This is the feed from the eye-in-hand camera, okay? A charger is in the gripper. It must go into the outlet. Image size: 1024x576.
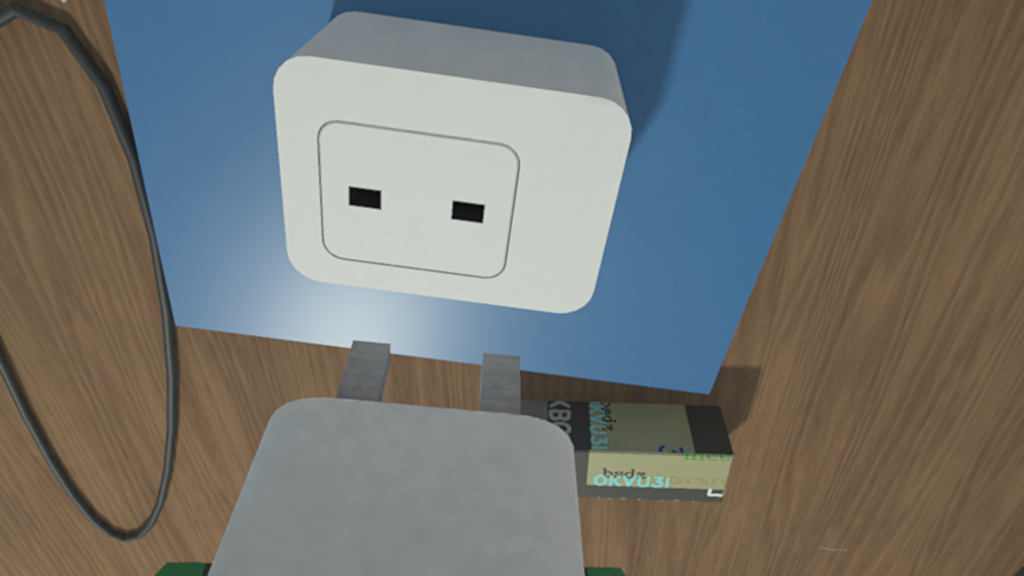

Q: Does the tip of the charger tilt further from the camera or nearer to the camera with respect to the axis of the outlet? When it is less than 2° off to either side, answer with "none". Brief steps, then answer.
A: Tip at (436, 354)
30 mm back along its center line: (415, 505)
If it were straight, that would be at (404, 501)
The difference has a component of 1.7 px further from the camera
At about 4.63 px/mm, that's 1.7 / 4.63 = 0.4 mm
Its rear end leans asin(0.4 / 30) = 1° that way, so its tip points nearer to the camera
=> none
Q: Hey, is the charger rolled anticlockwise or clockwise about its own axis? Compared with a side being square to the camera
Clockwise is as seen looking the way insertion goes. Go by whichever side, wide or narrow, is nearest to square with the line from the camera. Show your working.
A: Across its tip, its midline runs from (353, 346) to (518, 362)
Square to the camera, that would run from (353, 343) to (517, 365)
So it's rolled about 3° anticlockwise
=> anticlockwise
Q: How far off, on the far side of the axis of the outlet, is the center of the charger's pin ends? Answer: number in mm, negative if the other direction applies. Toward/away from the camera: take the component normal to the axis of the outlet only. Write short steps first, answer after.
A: Tip at (436, 354), outlet at (416, 205)
Gap along the axis ≈ 38.3 mm
Pushed straight in, it lands at (462, 240)
Its miss has a component of 20.5 px further from the camera
Scale that way ≈ 3.98 px/mm
Offset = 20.5 / 3.98 = 5.2 mm
=> +5.2
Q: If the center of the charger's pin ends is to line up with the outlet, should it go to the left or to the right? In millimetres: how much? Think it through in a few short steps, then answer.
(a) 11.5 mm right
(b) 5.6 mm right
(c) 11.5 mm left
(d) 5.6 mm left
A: Tip at (436, 354), outlet at (416, 205)
Gap along the axis ≈ 38.3 mm
Pushed straight in, it lands at (462, 240)
Its miss has a component of 53.5 px to the right
Scale that way ≈ 4.67 px/mm
Offset = 53.5 / 4.67 = 11.5 mm
=> c
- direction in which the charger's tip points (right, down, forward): [0.01, -0.60, 0.80]
